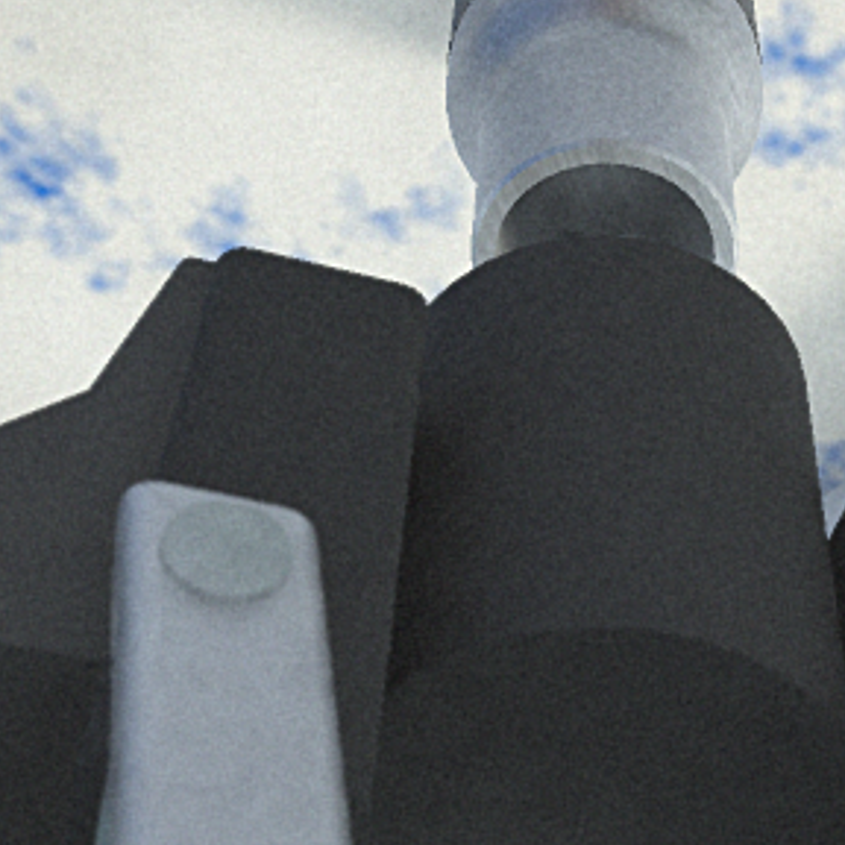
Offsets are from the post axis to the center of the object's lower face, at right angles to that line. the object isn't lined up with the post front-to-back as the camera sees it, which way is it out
forward, toward the camera
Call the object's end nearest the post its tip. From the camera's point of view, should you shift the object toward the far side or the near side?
The far side
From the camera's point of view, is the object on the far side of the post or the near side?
The near side
